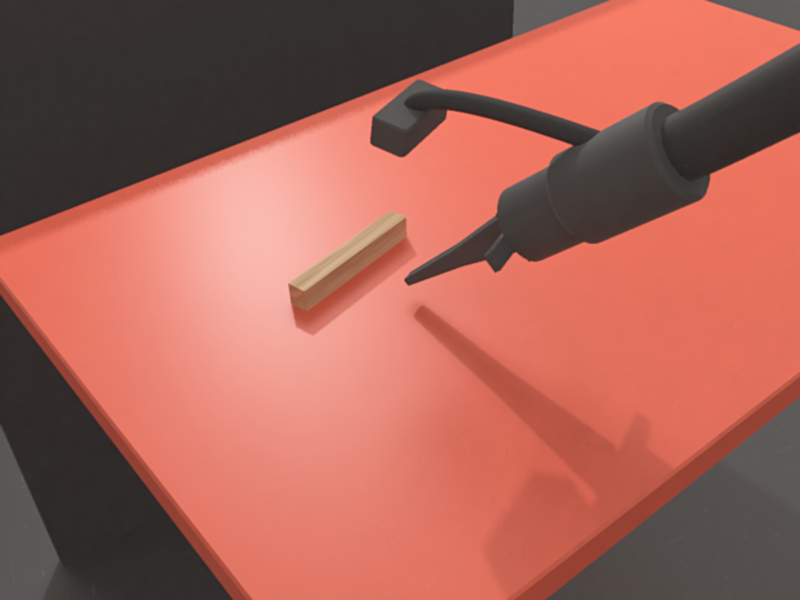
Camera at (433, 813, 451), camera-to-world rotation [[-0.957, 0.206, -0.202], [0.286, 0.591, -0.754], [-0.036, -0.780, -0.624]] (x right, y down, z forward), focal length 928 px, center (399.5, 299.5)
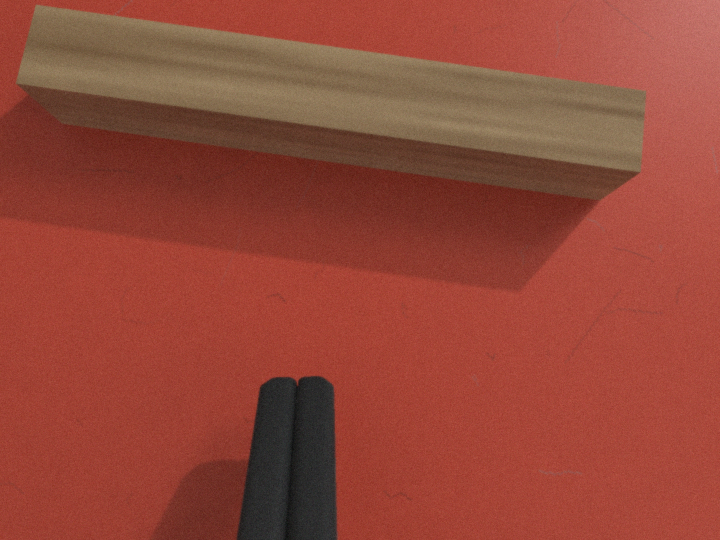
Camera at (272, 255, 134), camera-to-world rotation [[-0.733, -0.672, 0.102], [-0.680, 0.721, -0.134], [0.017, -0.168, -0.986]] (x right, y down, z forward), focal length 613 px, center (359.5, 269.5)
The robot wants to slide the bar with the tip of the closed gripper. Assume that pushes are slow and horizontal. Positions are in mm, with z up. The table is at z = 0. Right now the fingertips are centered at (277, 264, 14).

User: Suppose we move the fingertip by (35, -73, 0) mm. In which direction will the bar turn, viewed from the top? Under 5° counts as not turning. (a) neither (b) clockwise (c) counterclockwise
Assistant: c

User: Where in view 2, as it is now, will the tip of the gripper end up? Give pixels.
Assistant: (416, 19)

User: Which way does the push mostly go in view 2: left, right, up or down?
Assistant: up

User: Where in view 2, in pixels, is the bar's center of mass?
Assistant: (334, 108)
